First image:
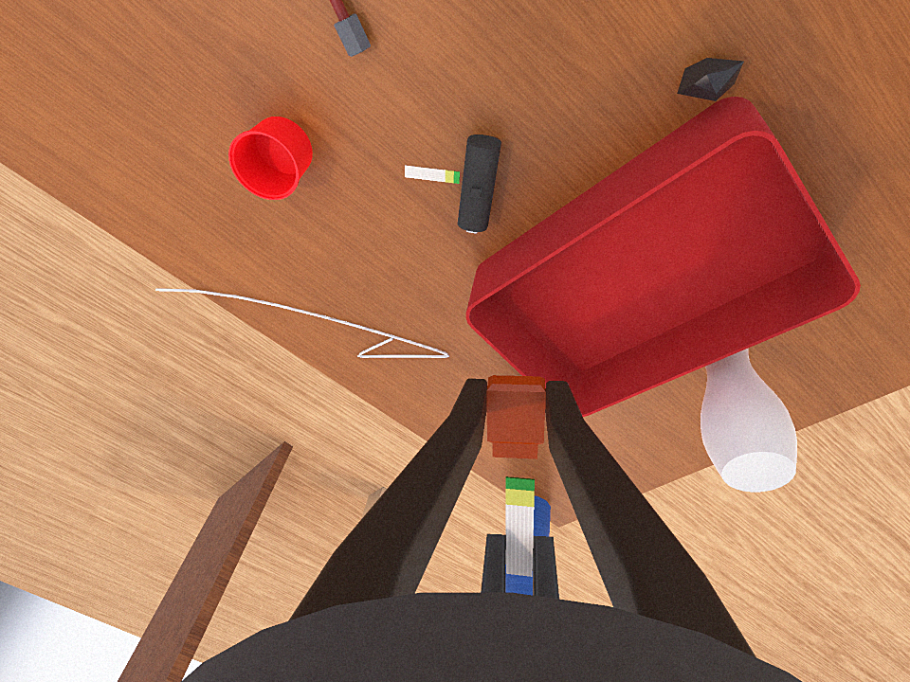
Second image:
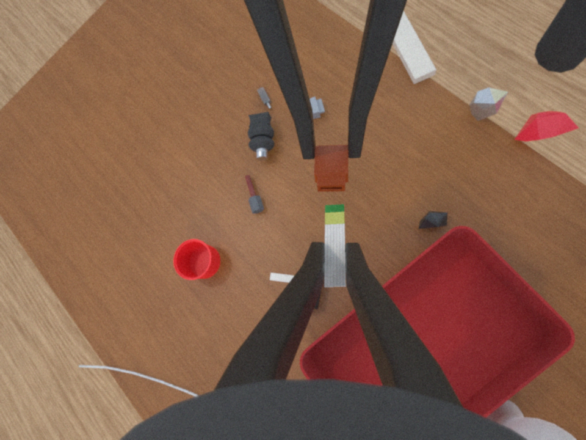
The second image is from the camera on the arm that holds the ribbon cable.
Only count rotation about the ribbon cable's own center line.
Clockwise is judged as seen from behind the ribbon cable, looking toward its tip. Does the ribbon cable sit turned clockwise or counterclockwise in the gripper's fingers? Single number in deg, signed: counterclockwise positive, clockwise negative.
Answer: 6
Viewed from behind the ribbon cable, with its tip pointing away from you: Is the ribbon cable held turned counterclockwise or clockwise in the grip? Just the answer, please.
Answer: Counterclockwise
